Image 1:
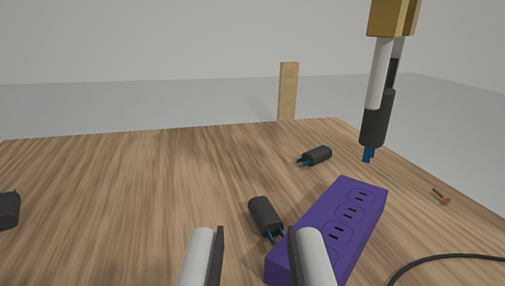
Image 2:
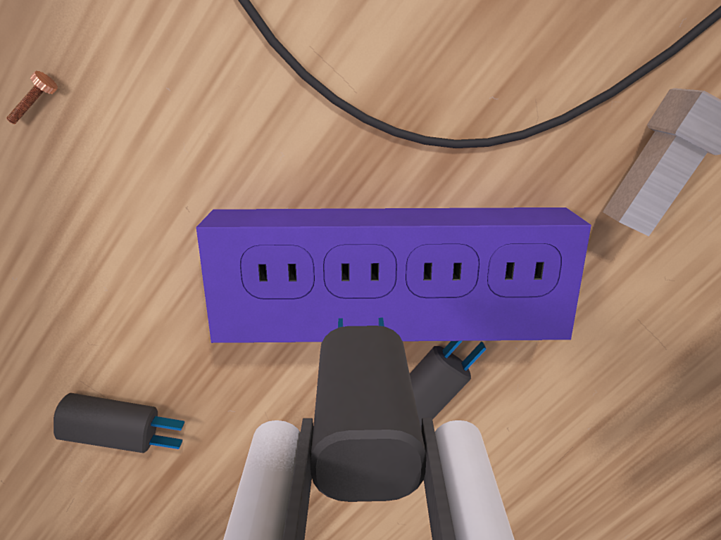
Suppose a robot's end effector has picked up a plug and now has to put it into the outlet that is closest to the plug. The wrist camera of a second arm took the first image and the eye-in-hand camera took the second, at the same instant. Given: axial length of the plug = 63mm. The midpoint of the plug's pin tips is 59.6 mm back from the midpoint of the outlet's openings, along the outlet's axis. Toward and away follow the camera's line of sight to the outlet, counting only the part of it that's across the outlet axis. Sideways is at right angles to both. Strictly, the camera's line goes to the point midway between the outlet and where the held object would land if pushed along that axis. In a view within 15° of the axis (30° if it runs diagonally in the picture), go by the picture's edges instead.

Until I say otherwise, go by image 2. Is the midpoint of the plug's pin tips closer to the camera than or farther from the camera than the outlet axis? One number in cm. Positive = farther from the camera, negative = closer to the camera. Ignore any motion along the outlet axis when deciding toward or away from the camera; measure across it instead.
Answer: -0.6

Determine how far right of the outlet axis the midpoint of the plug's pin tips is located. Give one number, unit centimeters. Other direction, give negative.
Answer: 0.0

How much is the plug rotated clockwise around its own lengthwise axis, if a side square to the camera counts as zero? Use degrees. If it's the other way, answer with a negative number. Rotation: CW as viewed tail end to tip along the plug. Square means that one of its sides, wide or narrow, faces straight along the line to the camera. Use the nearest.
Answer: 2.7
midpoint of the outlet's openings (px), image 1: (349, 212)
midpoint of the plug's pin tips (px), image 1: (367, 159)
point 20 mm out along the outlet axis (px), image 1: (353, 195)
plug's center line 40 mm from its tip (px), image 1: (376, 116)
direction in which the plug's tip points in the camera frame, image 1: [-0.02, 0.91, 0.42]
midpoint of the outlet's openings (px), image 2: (360, 272)
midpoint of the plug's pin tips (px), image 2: (360, 326)
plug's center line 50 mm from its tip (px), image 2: (366, 430)
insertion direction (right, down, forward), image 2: [-0.01, -0.38, 0.92]
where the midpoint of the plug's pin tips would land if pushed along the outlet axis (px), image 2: (359, 259)
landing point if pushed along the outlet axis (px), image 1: (356, 215)

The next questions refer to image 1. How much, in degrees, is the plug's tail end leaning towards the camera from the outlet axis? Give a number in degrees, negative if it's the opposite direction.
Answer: 0.9

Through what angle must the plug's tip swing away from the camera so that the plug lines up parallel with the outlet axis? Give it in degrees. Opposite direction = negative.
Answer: -0.9
